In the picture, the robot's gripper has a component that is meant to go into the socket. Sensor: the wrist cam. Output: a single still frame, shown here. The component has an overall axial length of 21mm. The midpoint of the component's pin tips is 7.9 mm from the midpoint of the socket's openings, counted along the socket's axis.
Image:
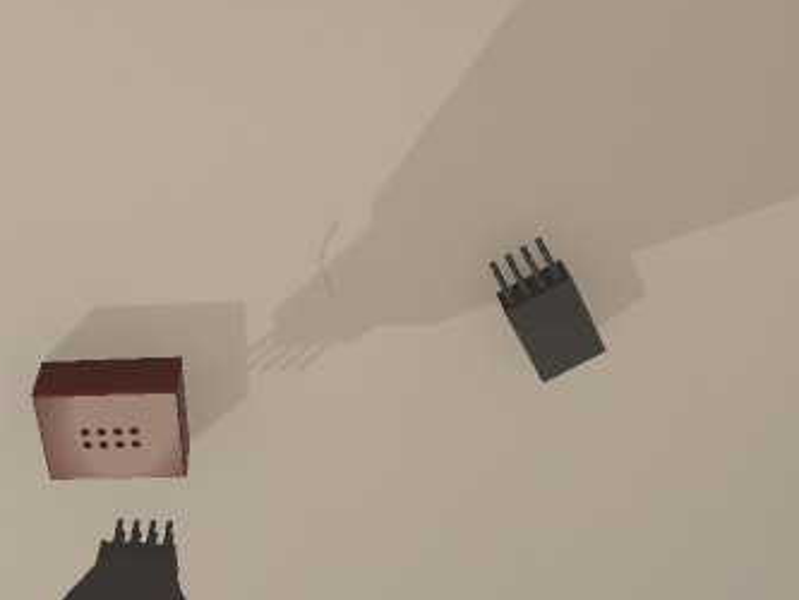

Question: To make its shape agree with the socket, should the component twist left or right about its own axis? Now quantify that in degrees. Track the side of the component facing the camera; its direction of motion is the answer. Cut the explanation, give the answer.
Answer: left, 1 degree
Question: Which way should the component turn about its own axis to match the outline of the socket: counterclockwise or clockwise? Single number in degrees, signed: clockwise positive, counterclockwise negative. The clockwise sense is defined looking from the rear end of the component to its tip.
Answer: -1
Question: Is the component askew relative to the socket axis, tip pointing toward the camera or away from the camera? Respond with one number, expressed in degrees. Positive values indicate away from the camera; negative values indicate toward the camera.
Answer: -2
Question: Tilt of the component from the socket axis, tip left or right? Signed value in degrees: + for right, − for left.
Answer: +3
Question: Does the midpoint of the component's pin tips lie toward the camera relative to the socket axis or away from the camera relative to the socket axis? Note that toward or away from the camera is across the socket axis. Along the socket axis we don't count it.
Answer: away
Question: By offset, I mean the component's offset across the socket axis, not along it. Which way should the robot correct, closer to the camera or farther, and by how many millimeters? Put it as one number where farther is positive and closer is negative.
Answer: -9.9 mm
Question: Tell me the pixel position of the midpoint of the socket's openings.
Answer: (110,438)
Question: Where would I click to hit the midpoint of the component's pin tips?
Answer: (146,527)
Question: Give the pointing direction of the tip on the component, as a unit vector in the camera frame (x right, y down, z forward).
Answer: [0.08, -0.64, 0.76]
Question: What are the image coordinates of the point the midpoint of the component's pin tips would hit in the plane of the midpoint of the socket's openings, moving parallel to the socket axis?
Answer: (150,492)
